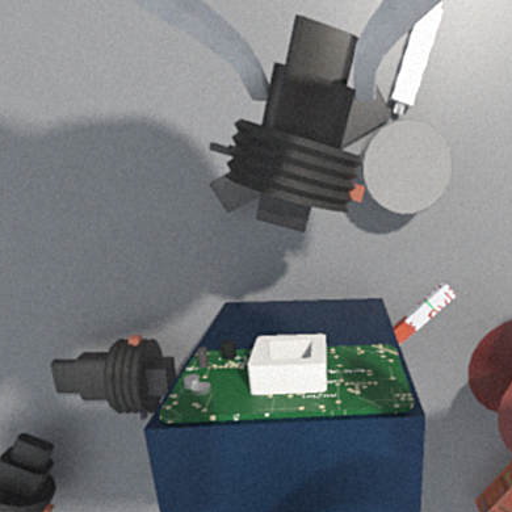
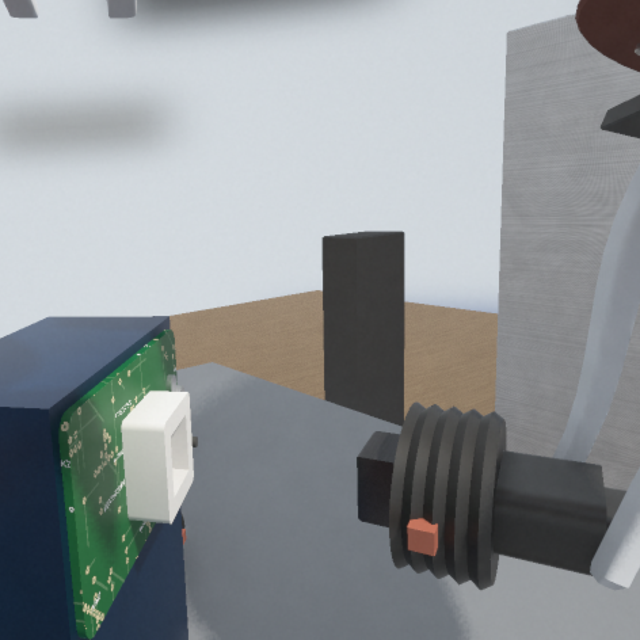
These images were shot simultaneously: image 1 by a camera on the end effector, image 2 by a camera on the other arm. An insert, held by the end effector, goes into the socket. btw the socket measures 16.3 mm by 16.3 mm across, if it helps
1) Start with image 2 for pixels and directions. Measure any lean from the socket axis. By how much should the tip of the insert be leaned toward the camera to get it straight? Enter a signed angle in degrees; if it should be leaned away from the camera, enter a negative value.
15.2°
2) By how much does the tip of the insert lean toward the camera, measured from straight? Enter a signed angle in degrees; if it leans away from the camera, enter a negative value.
-15.2°
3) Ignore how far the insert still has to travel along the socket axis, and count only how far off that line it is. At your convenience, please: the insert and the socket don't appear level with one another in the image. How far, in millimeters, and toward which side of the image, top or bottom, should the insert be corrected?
Toward the top, 1.7 mm
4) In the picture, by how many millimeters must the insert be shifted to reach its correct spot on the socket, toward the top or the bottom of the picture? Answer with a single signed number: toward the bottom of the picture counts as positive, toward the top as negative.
-1.7 mm
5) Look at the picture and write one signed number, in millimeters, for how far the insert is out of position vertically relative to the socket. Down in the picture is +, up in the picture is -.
+1.7 mm
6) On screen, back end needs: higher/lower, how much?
Higher, 6.7°
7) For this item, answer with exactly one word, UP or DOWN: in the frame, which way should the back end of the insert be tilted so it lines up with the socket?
UP
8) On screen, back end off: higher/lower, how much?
Lower, 6.7°
